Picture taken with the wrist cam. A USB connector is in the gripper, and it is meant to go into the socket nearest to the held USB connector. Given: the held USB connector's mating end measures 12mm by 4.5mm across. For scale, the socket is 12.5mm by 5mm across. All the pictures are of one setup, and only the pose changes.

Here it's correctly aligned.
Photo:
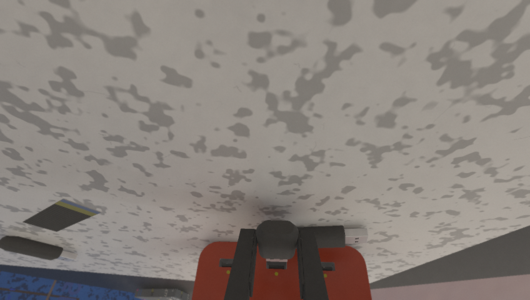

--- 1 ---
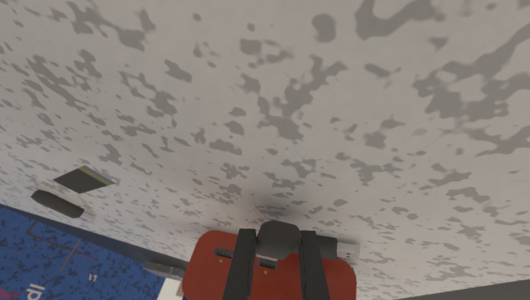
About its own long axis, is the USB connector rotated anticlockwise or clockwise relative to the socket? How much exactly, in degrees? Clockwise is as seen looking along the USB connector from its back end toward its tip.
3 degrees anticlockwise
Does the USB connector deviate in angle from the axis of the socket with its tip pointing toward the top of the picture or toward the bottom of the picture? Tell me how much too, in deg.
3 degrees up
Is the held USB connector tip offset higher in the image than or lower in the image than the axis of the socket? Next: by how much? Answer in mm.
0 mm
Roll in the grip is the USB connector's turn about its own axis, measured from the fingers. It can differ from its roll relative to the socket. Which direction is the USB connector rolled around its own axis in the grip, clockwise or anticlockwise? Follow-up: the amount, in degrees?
9 degrees clockwise
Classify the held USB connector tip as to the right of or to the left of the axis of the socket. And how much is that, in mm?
0 mm
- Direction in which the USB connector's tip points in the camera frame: [-0.15, 0.55, 0.82]

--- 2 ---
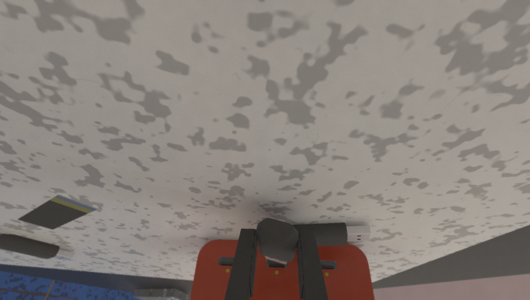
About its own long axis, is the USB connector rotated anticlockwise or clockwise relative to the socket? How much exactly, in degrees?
14 degrees clockwise
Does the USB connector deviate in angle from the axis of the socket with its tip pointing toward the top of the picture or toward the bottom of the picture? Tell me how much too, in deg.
0 degrees
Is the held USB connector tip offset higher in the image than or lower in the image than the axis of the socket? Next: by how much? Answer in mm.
0 mm
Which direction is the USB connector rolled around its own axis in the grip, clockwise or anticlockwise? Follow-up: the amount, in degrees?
14 degrees clockwise
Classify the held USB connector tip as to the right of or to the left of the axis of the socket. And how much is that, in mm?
0 mm
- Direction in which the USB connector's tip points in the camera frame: [0.03, 0.59, 0.80]

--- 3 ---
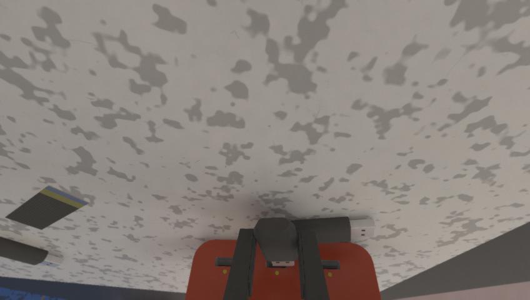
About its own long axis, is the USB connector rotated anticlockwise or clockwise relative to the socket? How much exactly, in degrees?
0 degrees
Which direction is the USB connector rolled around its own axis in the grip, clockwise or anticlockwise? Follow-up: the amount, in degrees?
0 degrees
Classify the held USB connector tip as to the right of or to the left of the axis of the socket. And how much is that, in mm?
4 mm right
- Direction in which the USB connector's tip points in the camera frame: [0.15, 0.65, 0.75]

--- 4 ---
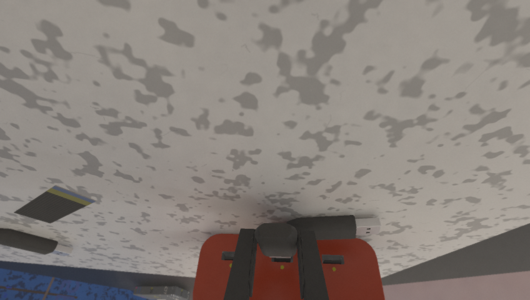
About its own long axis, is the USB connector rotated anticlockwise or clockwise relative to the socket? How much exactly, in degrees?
0 degrees
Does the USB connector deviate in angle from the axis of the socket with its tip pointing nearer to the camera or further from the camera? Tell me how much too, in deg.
4 degrees further
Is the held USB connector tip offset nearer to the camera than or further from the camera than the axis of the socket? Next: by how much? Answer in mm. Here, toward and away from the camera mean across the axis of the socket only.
1 mm further
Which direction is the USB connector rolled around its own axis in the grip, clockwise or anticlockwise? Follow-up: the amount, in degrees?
0 degrees
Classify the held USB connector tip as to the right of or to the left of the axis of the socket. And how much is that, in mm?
1 mm left
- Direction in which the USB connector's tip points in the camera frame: [0.09, 0.53, 0.84]

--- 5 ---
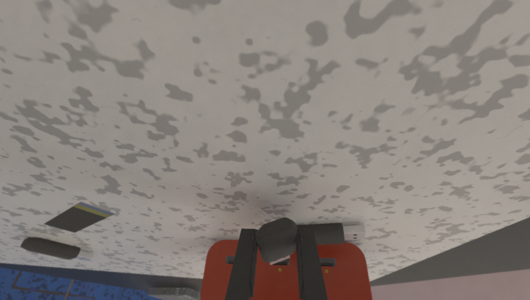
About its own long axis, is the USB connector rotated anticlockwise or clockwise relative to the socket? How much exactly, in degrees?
21 degrees anticlockwise
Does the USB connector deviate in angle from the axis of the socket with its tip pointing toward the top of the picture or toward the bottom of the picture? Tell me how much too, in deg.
0 degrees
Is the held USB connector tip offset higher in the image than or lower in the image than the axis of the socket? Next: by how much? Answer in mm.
4 mm lower
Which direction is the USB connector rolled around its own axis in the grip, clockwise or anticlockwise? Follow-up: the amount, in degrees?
21 degrees anticlockwise
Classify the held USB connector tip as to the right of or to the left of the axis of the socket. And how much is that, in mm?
0 mm
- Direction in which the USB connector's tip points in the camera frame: [0.07, 0.59, 0.80]

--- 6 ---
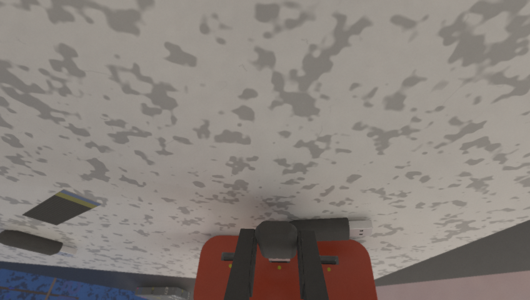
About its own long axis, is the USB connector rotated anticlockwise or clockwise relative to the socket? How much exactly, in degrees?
0 degrees
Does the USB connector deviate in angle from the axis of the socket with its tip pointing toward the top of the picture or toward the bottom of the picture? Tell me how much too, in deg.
1 degree up
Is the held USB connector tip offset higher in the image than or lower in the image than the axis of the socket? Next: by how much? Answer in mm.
2 mm lower
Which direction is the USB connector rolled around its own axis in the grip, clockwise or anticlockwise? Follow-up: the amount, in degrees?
0 degrees
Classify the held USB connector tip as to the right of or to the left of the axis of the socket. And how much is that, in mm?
0 mm
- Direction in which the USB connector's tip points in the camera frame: [0.08, 0.58, 0.81]
